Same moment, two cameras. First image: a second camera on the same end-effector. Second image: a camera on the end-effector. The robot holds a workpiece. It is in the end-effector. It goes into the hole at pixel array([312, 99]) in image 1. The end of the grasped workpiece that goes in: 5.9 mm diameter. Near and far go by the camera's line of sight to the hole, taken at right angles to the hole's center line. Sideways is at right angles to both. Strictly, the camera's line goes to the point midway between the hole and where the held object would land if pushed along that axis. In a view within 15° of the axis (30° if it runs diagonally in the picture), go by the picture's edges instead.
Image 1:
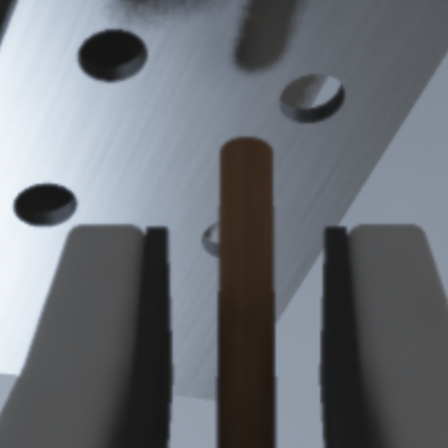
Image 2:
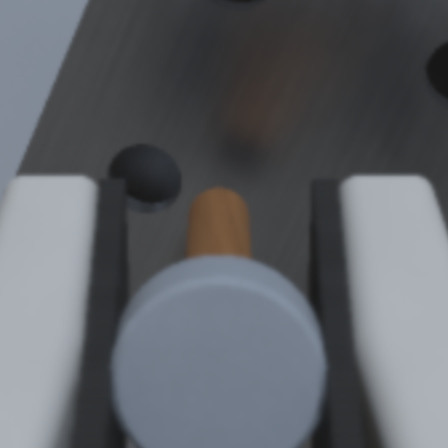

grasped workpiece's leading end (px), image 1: (246, 152)
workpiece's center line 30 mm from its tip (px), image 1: (246, 400)
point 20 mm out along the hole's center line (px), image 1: (345, 226)
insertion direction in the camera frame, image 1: [-0.14, -0.68, 0.72]
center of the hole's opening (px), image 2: (144, 179)
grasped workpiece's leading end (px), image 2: (218, 217)
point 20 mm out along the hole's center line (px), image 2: (104, 267)
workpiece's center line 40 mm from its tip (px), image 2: (218, 359)
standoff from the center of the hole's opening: 7.7 mm
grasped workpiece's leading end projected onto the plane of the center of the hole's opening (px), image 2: (229, 185)
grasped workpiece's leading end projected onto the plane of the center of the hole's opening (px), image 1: (236, 105)
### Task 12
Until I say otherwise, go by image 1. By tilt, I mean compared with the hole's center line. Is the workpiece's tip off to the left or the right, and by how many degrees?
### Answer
The right, 10°
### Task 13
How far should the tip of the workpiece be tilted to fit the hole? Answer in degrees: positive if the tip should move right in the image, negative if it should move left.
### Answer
-10°
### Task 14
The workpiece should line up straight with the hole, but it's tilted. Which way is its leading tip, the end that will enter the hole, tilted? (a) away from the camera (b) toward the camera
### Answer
b
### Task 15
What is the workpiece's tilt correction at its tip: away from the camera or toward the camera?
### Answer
The tip needs 8° away from the camera.
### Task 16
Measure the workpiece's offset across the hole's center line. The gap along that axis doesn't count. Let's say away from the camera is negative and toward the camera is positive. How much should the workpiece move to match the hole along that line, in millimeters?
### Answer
-1.7 mm
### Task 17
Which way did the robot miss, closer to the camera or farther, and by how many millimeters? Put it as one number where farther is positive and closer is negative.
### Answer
-1.7 mm
